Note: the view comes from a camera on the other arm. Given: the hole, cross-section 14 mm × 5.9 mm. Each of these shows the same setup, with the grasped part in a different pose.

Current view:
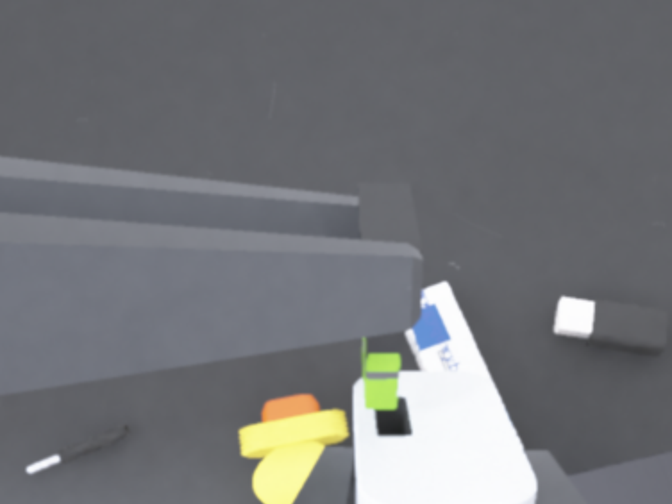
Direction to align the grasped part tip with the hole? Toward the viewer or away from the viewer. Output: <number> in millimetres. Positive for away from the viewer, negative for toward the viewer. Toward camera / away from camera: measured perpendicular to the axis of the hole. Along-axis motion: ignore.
+0.4

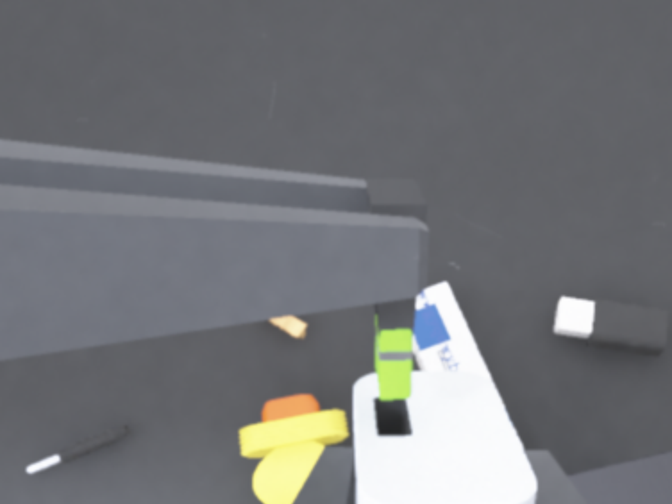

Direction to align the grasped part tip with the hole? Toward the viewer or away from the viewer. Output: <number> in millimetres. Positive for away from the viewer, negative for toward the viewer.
0.0

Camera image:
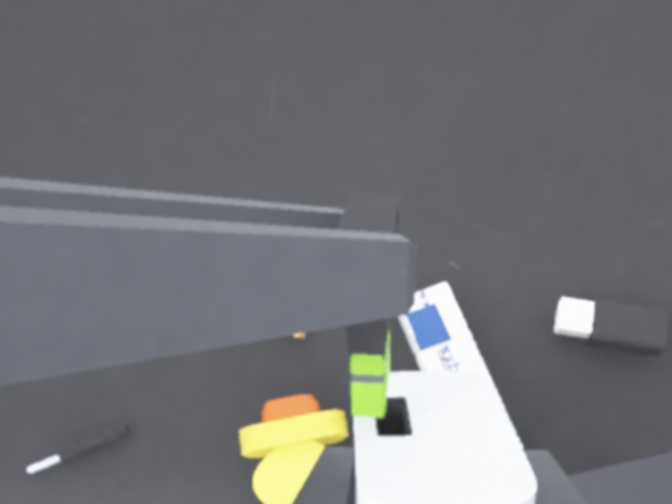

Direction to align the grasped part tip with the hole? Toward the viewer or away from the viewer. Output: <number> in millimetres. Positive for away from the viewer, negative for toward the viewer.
+0.7

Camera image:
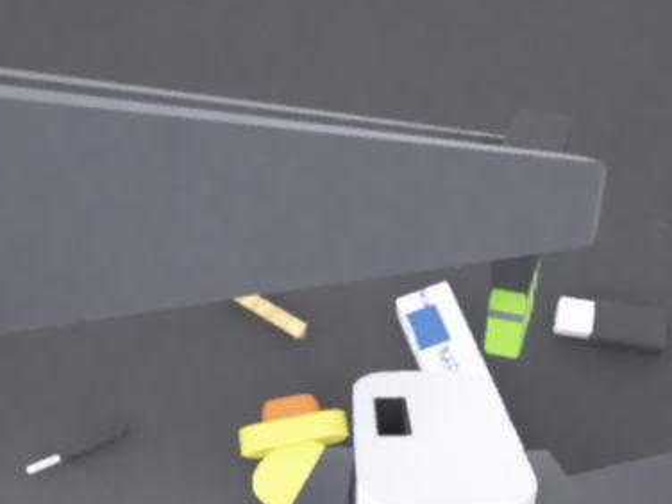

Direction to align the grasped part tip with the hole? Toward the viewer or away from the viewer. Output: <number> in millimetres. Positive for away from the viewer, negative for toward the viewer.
+0.3
